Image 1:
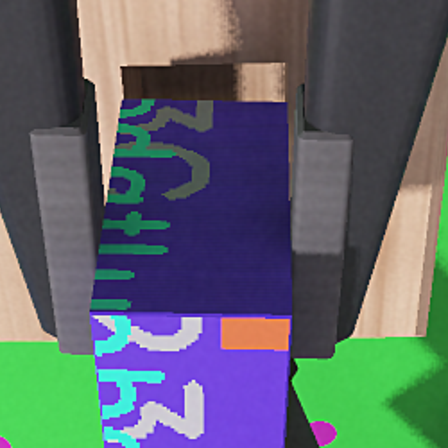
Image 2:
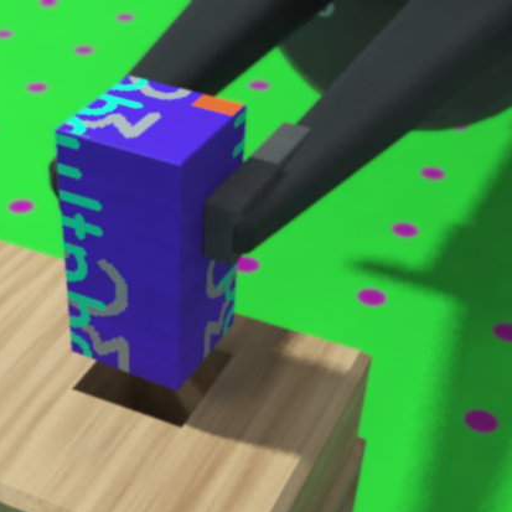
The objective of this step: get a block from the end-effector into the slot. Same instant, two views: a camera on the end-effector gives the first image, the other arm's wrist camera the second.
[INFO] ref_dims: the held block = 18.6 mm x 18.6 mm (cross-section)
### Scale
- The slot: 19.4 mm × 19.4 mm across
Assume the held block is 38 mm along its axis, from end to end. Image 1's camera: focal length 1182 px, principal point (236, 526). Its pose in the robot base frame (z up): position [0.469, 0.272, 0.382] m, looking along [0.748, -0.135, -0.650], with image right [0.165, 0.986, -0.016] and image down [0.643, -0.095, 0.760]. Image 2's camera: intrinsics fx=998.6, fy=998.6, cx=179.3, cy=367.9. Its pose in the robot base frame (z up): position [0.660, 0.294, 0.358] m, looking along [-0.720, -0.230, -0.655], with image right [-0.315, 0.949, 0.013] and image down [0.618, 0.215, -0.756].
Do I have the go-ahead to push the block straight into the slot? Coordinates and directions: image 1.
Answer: No. Twist the block 2° counterclockwise, as seen from its tail end. Then guide it straight in.
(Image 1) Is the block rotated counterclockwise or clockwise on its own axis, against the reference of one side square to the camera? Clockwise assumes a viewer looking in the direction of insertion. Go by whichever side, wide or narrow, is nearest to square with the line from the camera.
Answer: counterclockwise
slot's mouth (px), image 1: (207, 139)
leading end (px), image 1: (205, 172)
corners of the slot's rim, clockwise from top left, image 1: (120, 65), (287, 62), (286, 206), (135, 208)
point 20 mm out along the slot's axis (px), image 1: (201, 238)
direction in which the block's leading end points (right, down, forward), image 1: [0.02, -0.76, 0.65]
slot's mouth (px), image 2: (154, 371)
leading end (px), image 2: (154, 337)
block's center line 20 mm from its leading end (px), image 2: (153, 229)
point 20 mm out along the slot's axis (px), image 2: (153, 269)
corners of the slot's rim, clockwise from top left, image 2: (130, 321), (233, 354), (181, 428), (71, 389)
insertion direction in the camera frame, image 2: [-0.01, 0.76, 0.65]
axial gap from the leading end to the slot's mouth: 7.0 mm
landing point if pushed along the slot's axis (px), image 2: (154, 371)
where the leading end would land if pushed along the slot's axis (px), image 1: (207, 139)
